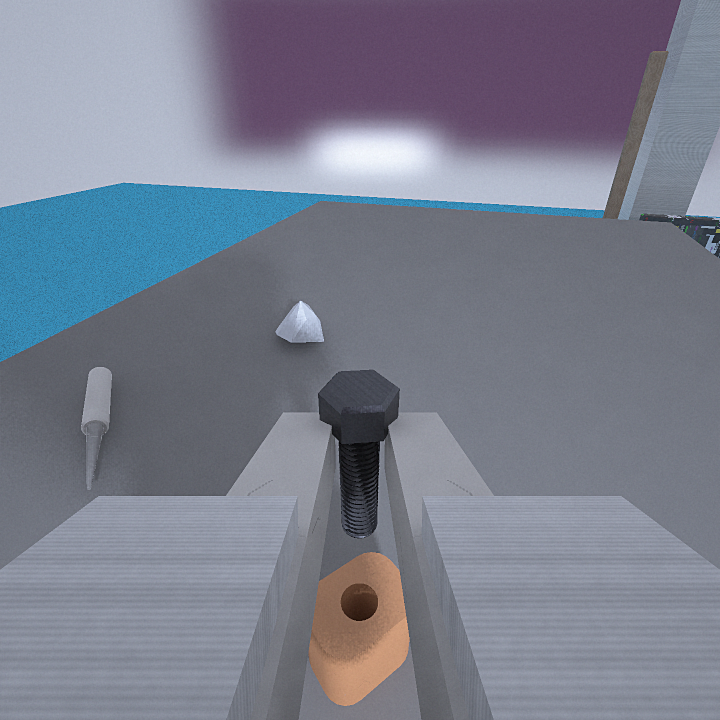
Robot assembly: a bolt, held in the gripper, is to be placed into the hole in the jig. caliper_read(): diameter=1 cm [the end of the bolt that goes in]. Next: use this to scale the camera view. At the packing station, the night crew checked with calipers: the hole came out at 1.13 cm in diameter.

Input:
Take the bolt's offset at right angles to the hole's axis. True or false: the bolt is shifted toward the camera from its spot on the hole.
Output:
False
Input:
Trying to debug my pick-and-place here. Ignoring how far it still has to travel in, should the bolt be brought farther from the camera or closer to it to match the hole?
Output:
Closer
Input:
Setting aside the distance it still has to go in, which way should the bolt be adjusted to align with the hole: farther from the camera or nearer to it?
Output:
Nearer
